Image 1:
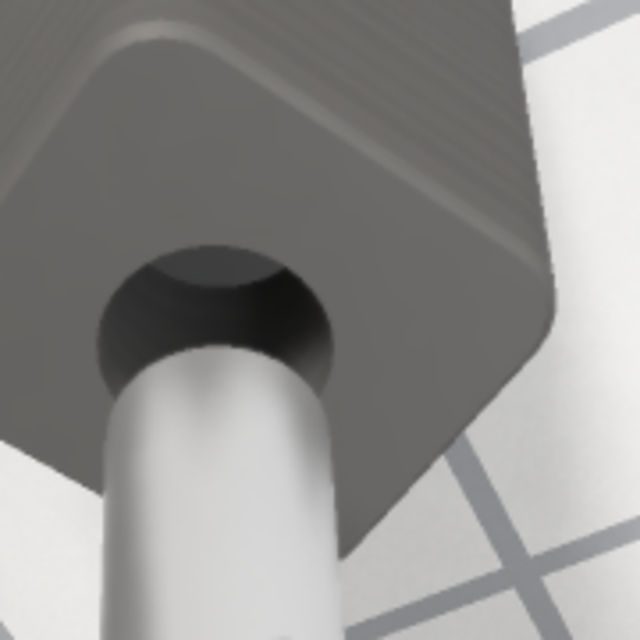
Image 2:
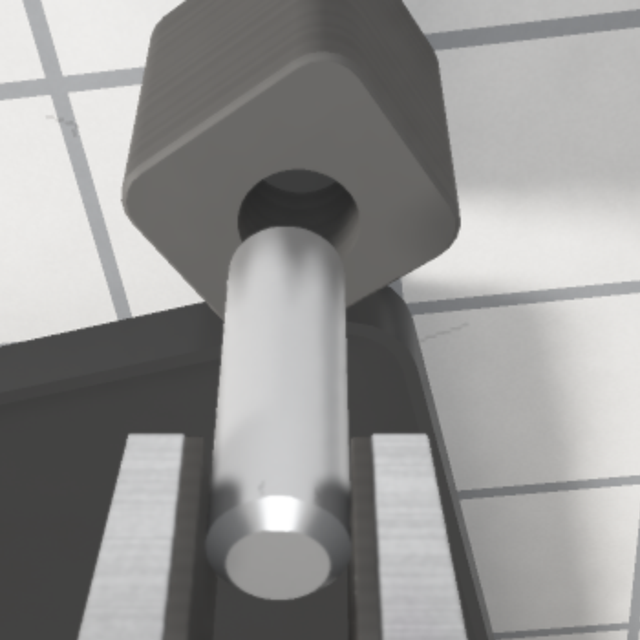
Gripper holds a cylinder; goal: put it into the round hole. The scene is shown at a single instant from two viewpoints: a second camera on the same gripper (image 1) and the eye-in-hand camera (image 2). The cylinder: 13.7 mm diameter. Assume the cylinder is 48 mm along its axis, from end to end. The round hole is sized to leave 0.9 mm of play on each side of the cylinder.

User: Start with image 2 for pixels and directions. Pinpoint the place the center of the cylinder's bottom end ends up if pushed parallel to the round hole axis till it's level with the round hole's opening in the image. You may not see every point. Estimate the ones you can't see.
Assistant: [288, 219]
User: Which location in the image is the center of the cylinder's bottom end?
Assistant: [287, 267]
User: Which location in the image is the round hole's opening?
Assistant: [299, 224]
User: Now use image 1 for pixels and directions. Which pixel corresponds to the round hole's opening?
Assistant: [215, 350]
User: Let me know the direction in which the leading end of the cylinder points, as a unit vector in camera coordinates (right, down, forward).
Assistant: [-0.03, -0.74, 0.68]
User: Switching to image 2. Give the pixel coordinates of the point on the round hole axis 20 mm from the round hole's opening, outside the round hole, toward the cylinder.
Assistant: [297, 323]
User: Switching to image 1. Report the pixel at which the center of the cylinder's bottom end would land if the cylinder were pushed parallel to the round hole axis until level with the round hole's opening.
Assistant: [218, 330]
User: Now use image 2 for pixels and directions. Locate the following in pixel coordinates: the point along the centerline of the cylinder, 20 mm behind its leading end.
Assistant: [283, 372]
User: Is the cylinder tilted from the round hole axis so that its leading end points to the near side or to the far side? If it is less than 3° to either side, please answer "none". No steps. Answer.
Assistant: none
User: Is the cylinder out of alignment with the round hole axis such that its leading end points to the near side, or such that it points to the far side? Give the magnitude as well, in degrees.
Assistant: 1° to the far side
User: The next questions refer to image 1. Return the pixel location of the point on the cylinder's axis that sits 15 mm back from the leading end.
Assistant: [220, 577]
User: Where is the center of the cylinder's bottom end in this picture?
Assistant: [217, 424]
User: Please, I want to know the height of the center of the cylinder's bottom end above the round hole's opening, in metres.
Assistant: 0.010
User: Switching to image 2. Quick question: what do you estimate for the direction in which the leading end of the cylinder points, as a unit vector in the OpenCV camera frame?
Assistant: [-0.01, -0.73, 0.69]
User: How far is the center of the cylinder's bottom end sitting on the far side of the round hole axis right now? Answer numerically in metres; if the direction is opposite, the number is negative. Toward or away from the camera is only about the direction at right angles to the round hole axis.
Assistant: -0.001
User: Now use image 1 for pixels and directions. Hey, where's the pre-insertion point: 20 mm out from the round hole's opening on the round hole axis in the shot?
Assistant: [212, 543]
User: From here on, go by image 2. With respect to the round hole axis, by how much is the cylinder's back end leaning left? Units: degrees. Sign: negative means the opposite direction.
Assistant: 0
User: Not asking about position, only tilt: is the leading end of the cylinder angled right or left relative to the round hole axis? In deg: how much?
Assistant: 0°
